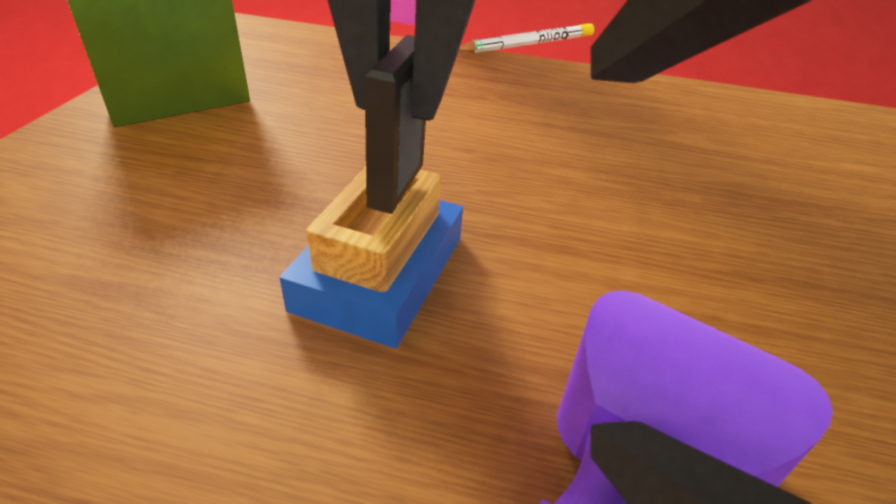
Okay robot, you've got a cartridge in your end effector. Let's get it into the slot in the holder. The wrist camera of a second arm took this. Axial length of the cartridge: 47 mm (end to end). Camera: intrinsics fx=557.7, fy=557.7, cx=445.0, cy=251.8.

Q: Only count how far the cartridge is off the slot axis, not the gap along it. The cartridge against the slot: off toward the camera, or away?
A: away
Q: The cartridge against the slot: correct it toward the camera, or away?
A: toward the camera
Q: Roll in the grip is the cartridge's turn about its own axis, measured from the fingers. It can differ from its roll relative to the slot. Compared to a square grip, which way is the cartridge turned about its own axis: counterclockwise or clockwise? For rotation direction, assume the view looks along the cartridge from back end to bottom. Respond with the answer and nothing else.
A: Clockwise
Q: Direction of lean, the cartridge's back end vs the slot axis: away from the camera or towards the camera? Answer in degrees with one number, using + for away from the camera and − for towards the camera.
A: -2
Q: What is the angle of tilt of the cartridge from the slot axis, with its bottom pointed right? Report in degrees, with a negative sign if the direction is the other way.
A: -1
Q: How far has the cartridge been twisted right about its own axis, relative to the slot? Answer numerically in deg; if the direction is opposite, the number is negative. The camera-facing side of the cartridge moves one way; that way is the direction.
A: 4
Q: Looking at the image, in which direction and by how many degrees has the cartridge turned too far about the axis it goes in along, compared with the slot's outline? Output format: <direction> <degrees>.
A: counterclockwise 4
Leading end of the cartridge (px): (396, 188)
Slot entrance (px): (378, 200)
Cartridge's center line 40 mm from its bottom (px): (399, 75)
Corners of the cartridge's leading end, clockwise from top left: (402, 165), (417, 169), (389, 213), (372, 209)
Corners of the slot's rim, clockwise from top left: (382, 170), (417, 179), (373, 234), (334, 223)
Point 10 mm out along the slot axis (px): (377, 175)
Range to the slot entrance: 19.0 cm
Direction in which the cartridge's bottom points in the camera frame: [-0.08, 0.74, 0.67]
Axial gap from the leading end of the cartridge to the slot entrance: 4.0 mm
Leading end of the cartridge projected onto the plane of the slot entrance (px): (396, 198)
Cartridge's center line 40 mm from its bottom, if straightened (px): (396, 73)
